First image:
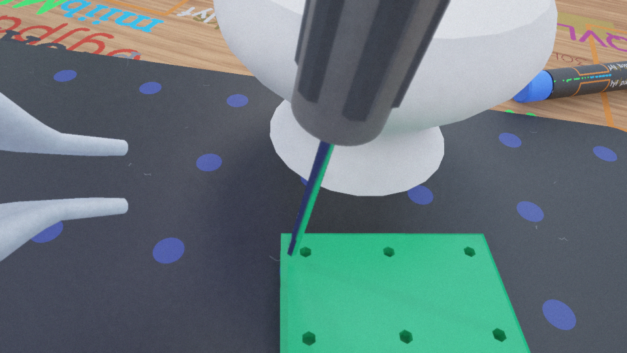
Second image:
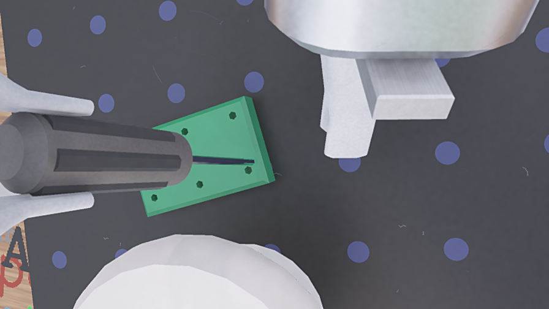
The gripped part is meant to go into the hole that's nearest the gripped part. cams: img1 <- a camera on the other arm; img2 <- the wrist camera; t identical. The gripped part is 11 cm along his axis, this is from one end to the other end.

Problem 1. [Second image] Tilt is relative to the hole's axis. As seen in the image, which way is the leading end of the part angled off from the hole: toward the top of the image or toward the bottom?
bottom
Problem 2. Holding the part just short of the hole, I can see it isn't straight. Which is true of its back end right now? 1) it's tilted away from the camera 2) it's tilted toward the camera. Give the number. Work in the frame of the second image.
1
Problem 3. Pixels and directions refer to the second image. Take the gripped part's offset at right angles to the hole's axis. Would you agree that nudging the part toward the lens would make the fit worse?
Yes
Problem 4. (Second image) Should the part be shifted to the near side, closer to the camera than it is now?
No
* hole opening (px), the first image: (305, 251)
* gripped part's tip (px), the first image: (291, 252)
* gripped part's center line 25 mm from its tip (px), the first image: (306, 205)
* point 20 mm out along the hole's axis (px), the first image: (309, 210)
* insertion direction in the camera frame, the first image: [-0.07, 0.69, 0.72]
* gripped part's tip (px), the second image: (252, 162)
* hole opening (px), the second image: (248, 170)
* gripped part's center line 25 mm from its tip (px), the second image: (222, 160)
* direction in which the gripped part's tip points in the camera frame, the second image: [0.40, 0.04, 0.92]
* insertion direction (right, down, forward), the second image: [0.26, -0.05, 0.96]
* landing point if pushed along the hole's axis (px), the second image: (255, 161)
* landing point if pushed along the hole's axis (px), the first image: (291, 260)
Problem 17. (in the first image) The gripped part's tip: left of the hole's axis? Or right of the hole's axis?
left
